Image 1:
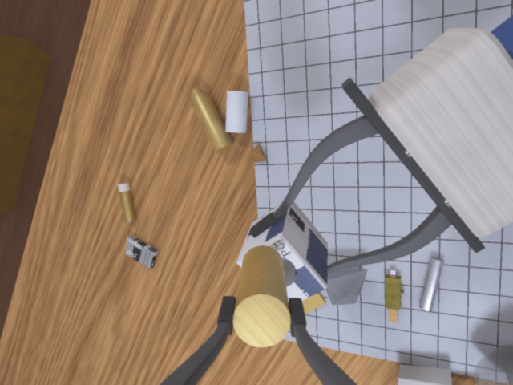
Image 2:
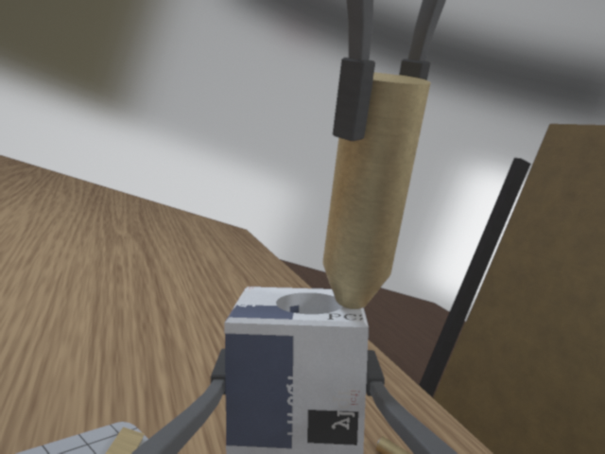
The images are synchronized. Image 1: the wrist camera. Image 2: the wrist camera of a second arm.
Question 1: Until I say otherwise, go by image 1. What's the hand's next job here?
Tilt the held cylinder's rear end 6° left and 16° farther from the camera, pivoting on its leading end. Move the held cylinder 0.0104 m right and 0.0095 m farther from the camera. Then slide it straight in.
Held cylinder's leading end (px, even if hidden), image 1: (262, 256)
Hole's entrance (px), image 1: (277, 272)
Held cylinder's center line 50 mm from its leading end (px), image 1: (262, 295)
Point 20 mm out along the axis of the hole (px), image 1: (272, 294)
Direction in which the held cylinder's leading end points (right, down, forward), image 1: [0.02, -0.18, 0.98]
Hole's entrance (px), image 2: (309, 302)
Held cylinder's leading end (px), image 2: (351, 299)
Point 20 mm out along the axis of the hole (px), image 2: (310, 245)
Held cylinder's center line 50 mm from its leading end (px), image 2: (375, 156)
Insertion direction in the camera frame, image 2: [-0.02, 0.99, 0.16]
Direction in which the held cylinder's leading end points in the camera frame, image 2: [-0.09, 0.90, 0.42]
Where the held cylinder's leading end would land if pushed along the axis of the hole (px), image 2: (350, 304)
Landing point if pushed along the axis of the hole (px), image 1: (263, 254)
